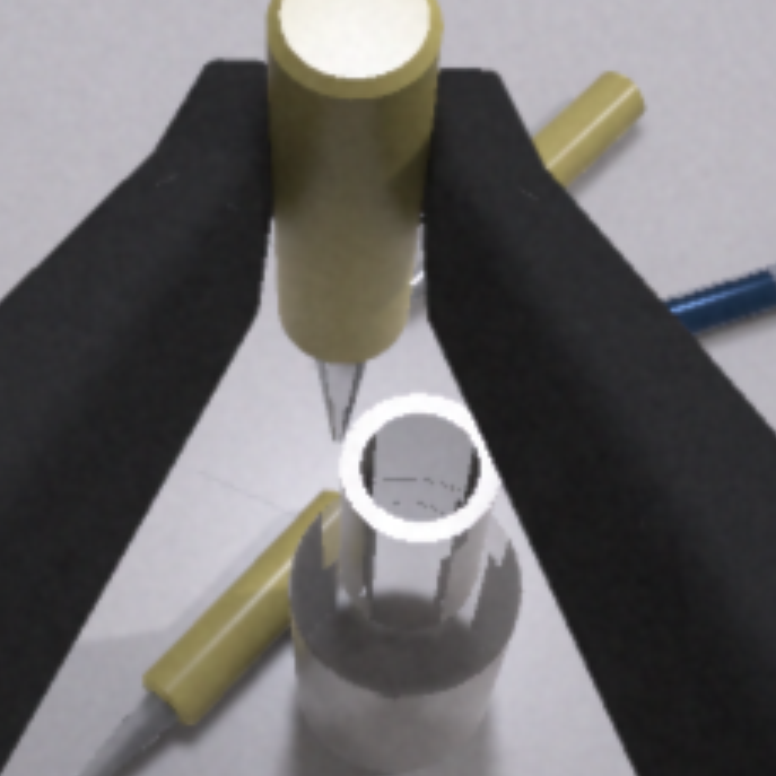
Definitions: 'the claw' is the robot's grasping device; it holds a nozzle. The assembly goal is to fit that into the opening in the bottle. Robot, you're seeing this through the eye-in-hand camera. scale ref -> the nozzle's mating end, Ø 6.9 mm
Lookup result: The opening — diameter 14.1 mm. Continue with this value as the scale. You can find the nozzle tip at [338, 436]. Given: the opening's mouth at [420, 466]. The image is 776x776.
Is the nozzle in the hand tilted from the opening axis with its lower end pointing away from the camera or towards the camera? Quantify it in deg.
Away, 4°
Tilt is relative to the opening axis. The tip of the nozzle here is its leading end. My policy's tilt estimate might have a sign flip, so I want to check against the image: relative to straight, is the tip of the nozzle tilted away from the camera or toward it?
The tip is tilted away from the camera.
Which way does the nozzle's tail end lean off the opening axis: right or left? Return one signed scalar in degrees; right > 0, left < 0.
1
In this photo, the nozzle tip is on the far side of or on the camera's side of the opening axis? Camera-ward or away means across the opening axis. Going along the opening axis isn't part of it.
Camera's side
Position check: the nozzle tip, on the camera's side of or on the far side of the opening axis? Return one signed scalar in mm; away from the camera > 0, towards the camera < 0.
-1
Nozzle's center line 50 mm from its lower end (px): [346, 228]
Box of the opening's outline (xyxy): [359, 412, 481, 523]
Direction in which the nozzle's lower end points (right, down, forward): [-0.02, 0.57, 0.82]
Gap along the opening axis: 10 mm
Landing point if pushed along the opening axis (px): [338, 471]
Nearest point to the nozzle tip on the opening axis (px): [424, 432]
